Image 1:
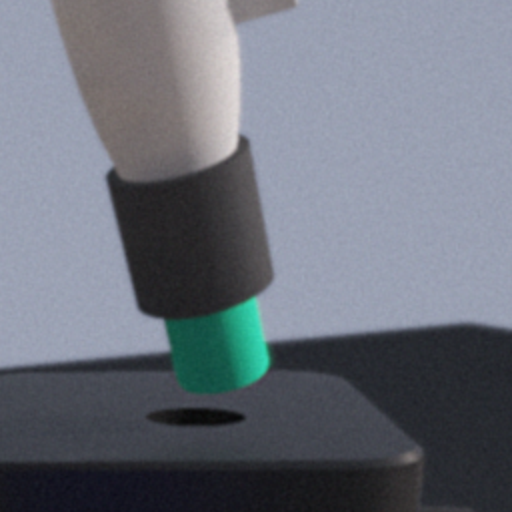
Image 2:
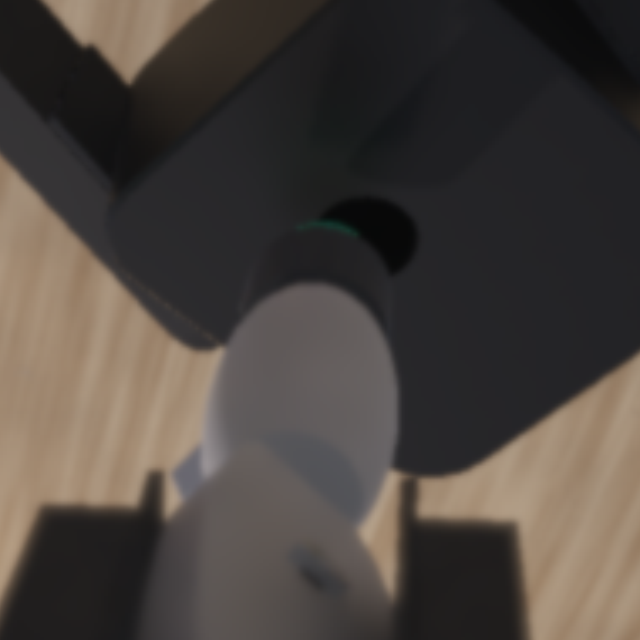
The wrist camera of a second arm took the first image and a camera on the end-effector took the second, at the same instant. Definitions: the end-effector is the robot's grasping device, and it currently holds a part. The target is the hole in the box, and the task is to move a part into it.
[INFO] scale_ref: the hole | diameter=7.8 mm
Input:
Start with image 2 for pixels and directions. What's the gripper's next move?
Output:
Tilt the part's rear end 20.0° away from the viewer, pivoting on its leading end. Shift the part 3.0 mm to the right. Then guide it straight in.
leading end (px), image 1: (223, 373)
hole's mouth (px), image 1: (195, 416)
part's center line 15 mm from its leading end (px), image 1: (181, 181)
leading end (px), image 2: (322, 267)
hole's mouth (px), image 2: (365, 240)
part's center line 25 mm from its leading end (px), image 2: (304, 389)
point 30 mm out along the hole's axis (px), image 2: (353, 524)
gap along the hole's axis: 3.8 mm
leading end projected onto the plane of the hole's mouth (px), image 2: (324, 235)
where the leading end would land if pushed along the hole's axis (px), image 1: (221, 422)

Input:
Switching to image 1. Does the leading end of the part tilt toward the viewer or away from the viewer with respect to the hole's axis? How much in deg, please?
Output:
away, 15.8°

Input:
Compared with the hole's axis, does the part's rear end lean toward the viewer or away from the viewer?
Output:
toward
